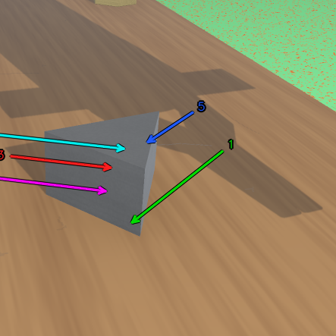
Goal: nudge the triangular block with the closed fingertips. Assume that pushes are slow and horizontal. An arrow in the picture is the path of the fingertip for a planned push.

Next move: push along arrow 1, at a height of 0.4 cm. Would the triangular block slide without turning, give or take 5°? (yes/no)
no
